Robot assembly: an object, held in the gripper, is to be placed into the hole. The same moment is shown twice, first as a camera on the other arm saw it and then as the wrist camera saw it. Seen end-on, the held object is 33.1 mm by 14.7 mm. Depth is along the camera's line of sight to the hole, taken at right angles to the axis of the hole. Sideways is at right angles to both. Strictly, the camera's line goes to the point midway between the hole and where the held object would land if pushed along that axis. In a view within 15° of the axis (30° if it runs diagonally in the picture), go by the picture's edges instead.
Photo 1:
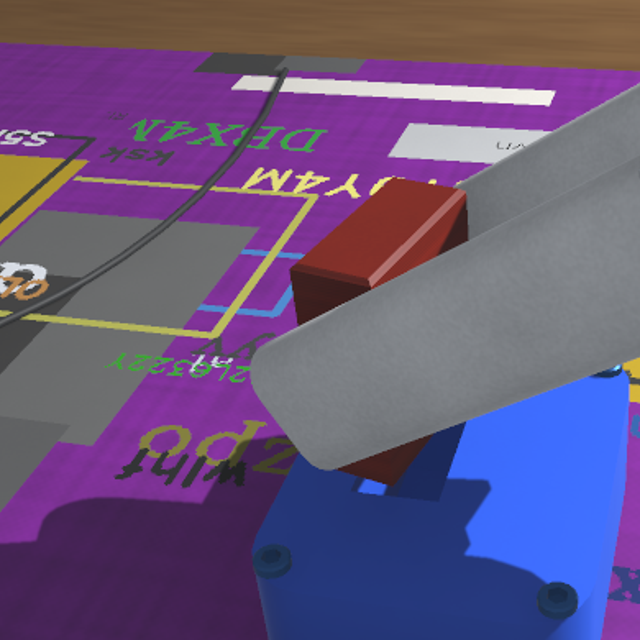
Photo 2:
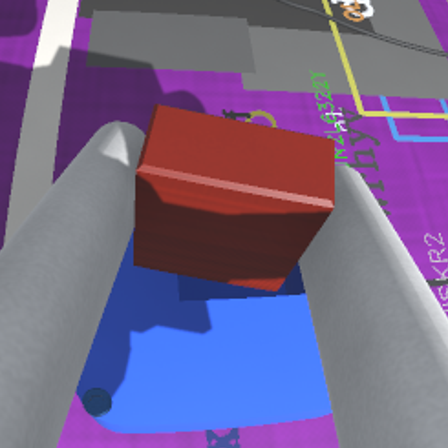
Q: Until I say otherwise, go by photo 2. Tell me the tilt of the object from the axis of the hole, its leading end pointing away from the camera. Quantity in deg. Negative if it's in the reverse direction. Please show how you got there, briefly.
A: If it were straight, the object would be seen about 25° from end-on
It's seen about 25° from end-on
Its top leans 25 - 25 = 0°
Answer: 0
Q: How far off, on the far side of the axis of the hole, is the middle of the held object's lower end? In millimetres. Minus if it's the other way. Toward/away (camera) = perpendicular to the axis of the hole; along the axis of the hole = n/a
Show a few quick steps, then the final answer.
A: Photo 2: leading end at (209, 252), hole at (245, 267)
Photo 1: leading end at (401, 423), hole at (417, 436)
Let g be the gap along the axis, d the offset away from photo 2's camera, and s the offset to the right in photo 2
s ≈ -9.6 mm
In photo 2 it looks -0.7 mm out along the axis: 0.42 g + 0.9 d + 0.07 s = -0.7
In photo 1 it looks 2.5 mm out along the axis: 0.78 g + 0.44 d + 0.45 s = 2.5
Solving: g = 11.9 mm, d = -5.6 mm
Answer: -5.6
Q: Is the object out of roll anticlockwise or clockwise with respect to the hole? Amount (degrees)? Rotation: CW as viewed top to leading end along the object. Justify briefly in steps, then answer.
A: Across its leading end, its midline runs from (143, 239) to (274, 263)
Matched to the hole, that would run from (141, 253) to (274, 250)
So it's rolled about 13° clockwise
Answer: Clockwise, 13°
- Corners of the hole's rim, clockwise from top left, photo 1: (400, 379), (478, 387), (438, 501), (350, 491)
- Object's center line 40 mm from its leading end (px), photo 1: (382, 232)
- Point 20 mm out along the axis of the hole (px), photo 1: (410, 353)
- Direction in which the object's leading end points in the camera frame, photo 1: [0.06, 0.83, 0.56]
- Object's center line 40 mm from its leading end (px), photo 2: (240, 156)
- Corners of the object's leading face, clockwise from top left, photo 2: (148, 216), (276, 240), (272, 288), (137, 264)
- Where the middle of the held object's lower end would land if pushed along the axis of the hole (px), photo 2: (203, 271)
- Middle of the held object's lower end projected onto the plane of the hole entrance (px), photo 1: (406, 473)
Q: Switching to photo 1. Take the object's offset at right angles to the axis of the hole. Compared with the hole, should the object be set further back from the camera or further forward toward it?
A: Further back
